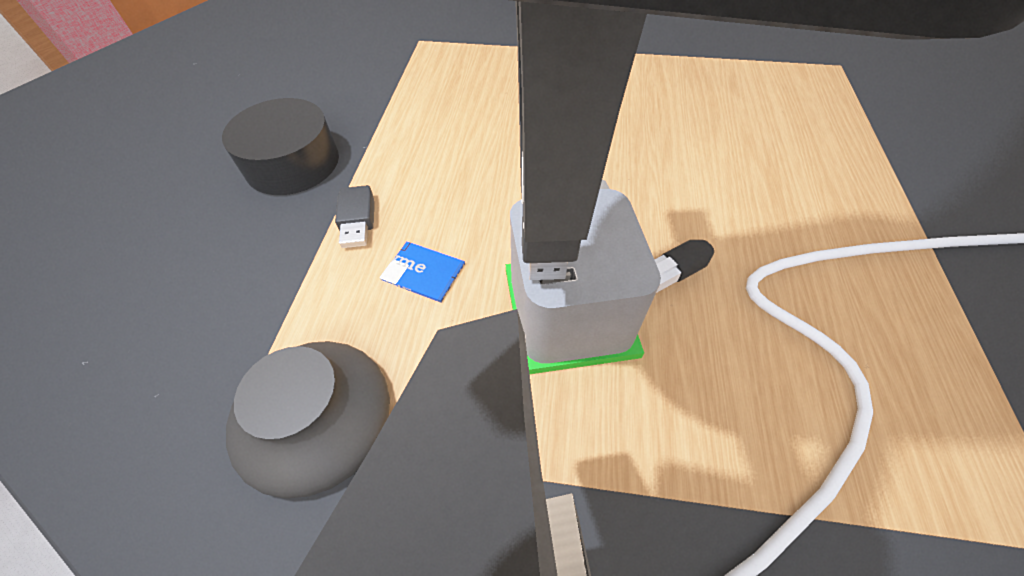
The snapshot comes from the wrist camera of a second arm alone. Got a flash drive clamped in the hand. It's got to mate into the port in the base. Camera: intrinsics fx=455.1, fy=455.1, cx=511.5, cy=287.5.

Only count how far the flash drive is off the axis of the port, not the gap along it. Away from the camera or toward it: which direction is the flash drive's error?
Toward the camera.
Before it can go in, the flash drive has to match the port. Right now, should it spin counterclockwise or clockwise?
counterclockwise
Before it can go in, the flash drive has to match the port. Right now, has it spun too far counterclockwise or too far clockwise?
clockwise
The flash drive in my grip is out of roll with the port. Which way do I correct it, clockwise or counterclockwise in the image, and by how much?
Counterclockwise, by 6°.
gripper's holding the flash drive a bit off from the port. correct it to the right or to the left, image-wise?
to the right
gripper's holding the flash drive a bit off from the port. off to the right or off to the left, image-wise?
to the left
